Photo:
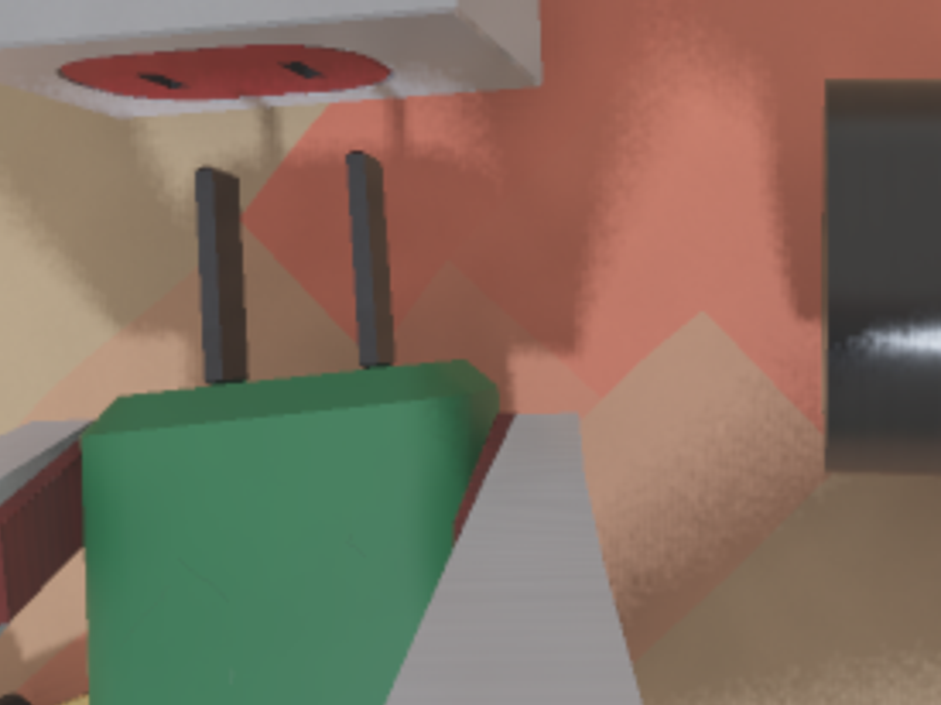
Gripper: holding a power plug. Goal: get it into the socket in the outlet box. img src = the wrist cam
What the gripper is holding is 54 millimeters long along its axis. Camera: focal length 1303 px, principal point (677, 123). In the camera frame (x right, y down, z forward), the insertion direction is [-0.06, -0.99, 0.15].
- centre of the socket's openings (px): (232, 75)
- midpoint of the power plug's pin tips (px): (290, 162)
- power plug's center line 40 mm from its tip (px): (318, 650)
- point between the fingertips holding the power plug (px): (313, 454)
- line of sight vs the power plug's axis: 81 degrees
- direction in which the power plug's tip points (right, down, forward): [-0.11, -0.98, 0.16]
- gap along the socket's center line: 8.2 mm
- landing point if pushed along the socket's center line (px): (289, 69)

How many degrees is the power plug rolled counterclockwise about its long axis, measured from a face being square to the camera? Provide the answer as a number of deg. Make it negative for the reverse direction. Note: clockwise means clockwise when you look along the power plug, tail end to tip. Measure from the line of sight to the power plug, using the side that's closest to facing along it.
17

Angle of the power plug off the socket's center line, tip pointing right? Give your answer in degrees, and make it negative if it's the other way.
-2

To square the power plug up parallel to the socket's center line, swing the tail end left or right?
left

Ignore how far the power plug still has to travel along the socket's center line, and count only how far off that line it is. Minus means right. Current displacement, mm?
-4.7 mm

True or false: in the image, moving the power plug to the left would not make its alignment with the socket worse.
True

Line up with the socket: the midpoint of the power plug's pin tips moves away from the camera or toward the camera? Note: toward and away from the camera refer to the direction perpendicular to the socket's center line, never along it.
away

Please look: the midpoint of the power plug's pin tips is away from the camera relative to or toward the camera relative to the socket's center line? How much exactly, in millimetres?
toward, 2.9 mm
